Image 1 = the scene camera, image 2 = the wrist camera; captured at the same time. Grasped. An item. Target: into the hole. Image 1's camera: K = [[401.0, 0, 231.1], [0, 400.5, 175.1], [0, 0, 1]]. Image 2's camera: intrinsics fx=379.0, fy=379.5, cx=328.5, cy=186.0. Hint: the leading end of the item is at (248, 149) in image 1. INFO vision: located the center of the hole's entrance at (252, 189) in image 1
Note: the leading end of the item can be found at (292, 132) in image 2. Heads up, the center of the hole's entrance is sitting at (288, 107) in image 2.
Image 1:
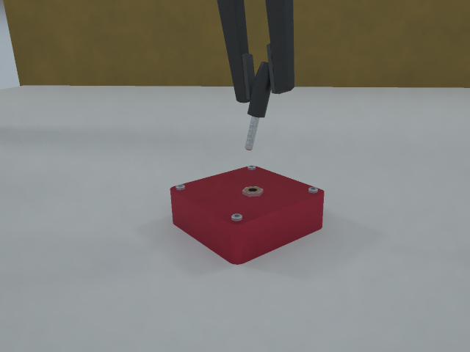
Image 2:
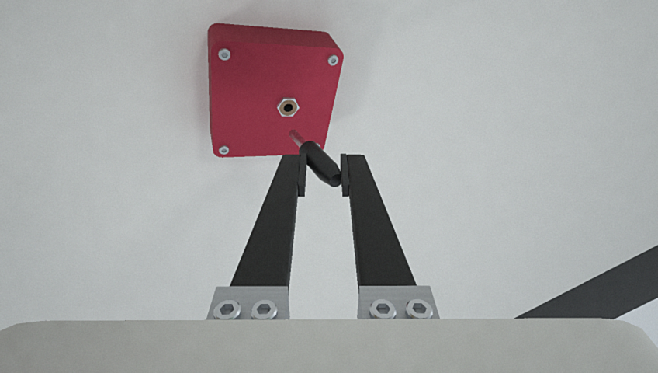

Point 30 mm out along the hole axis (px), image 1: (252, 134)
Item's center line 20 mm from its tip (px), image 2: (310, 152)
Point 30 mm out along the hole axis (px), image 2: (303, 143)
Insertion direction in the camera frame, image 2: [-0.29, -0.67, 0.69]
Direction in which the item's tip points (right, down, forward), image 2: [-0.45, -0.51, 0.73]
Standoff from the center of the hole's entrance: 21.5 mm
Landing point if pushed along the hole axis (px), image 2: (282, 108)
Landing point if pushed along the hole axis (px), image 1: (248, 188)

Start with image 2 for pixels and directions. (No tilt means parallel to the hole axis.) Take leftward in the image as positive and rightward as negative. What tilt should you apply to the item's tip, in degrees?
-12°

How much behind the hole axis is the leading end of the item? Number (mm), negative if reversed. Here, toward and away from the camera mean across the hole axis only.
-1.0

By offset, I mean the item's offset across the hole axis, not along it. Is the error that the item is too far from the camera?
No

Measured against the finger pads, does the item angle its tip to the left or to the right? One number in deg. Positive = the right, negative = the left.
-26

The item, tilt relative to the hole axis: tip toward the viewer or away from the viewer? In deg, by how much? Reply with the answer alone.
6° away

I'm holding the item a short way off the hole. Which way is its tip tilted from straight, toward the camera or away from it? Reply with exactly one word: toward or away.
away
